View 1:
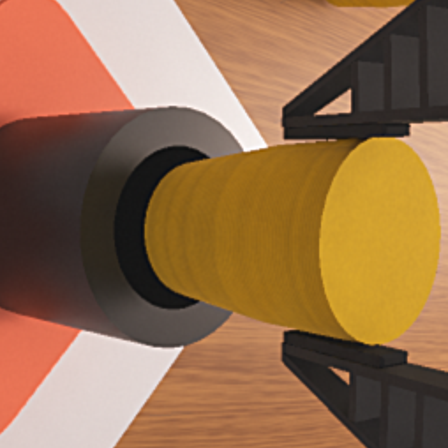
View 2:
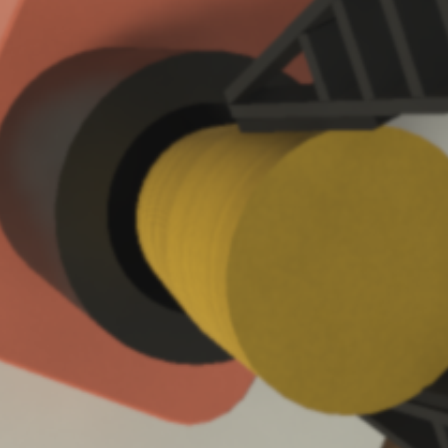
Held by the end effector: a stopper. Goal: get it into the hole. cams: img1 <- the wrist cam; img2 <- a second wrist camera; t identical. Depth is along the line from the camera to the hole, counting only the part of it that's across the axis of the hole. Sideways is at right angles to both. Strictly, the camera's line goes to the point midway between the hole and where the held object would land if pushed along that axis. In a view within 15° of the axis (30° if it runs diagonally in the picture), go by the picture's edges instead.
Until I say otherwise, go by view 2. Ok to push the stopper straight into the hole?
Yes. It's lined up and straight, so push it straight in.
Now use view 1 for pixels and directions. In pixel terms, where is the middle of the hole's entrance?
[179, 227]
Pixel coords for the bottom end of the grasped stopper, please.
[196, 229]
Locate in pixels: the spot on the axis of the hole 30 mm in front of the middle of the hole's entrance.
[309, 237]
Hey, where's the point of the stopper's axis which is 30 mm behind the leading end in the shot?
[332, 237]
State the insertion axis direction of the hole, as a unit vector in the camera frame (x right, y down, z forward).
[-0.70, -0.01, 0.71]
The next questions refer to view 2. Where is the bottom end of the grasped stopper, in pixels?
[221, 214]
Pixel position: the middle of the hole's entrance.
[210, 209]
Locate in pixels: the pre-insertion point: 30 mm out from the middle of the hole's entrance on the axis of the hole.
[304, 245]
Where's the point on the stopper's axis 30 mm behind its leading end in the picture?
[321, 254]
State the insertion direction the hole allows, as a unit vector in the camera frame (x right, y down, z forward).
[-0.35, -0.10, 0.93]
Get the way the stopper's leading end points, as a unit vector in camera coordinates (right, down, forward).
[-0.35, -0.11, 0.93]
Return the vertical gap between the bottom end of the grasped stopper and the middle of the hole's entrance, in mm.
4.3 mm
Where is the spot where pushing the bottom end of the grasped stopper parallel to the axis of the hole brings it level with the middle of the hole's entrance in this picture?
[209, 210]
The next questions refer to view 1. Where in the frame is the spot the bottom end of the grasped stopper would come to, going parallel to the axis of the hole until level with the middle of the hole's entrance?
[179, 227]
